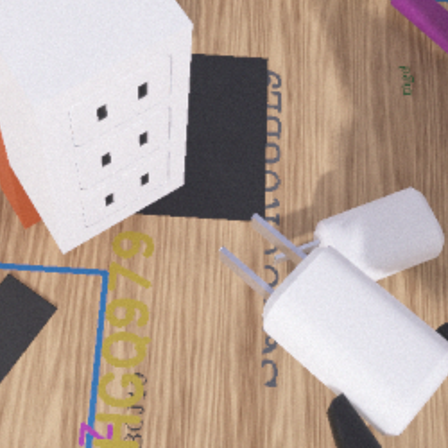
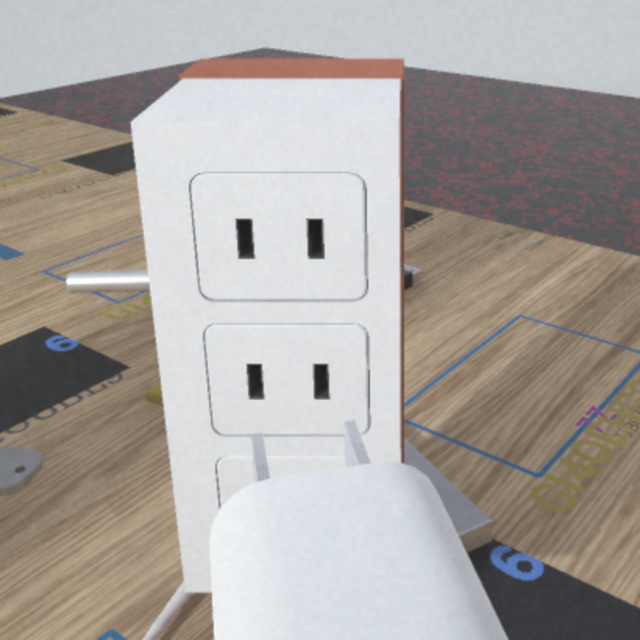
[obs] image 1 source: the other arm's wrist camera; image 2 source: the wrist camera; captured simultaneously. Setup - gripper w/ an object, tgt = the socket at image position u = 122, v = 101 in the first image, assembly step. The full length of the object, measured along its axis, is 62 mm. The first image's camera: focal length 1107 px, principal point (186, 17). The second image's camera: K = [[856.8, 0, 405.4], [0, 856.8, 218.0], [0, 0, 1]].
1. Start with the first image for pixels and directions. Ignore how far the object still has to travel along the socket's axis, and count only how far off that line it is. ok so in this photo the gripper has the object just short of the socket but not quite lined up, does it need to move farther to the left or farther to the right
farther to the left
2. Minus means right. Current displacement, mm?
-5 mm
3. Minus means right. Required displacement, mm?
5 mm
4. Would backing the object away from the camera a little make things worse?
Yes
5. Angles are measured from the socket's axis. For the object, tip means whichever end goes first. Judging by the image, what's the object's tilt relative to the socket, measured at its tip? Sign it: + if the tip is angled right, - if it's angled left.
-15°
